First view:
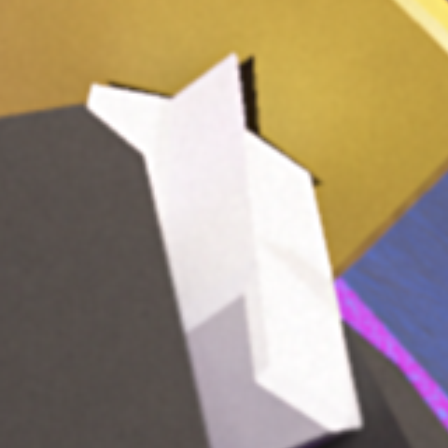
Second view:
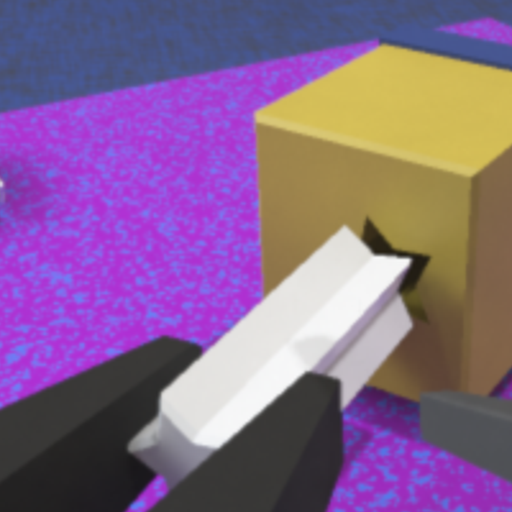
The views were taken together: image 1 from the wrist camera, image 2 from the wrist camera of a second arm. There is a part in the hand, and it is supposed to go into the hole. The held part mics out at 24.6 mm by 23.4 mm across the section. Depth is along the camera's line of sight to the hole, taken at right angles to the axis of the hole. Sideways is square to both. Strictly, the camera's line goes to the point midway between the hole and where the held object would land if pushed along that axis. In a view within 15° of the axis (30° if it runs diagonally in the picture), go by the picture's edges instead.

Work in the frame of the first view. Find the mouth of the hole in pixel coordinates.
(199, 166)
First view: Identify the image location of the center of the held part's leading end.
(186, 160)
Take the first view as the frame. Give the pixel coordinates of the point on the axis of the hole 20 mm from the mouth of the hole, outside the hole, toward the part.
(188, 213)
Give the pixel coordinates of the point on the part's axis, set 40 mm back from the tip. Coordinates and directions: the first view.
(186, 296)
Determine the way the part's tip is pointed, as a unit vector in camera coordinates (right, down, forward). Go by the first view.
[0.00, -0.36, 0.93]
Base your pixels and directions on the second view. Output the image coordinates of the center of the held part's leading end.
(367, 280)
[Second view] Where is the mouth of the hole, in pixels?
(383, 276)
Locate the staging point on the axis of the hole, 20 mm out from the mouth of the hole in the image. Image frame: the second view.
(330, 321)
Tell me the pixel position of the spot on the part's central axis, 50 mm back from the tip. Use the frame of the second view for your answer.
(235, 417)
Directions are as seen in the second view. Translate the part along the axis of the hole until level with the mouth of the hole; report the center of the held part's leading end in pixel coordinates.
(376, 273)
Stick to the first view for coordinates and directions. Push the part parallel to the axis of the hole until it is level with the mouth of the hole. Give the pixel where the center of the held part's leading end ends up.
(188, 154)
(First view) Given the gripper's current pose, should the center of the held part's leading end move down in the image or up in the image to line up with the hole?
Down
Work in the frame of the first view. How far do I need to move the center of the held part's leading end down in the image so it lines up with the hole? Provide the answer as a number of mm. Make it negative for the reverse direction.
1.4
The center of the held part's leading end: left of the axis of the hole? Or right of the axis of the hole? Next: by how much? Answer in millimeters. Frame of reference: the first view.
Left, 1.2 mm
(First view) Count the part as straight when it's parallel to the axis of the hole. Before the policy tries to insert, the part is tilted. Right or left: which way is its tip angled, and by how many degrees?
Left, 4 degrees
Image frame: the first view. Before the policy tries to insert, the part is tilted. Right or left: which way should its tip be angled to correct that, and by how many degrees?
Right, 4 degrees
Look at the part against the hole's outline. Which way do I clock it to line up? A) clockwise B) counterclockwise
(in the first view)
A
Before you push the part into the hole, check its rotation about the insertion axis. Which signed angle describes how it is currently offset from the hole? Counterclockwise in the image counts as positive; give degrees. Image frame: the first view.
+2°
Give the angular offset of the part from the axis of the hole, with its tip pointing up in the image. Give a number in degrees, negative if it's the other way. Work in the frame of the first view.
4
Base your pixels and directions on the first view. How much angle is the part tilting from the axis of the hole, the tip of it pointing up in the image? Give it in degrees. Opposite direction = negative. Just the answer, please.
4
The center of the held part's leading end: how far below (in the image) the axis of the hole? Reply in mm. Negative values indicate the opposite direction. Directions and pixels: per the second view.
-1.5
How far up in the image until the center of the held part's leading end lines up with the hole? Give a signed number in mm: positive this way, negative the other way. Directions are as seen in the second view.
-1.5
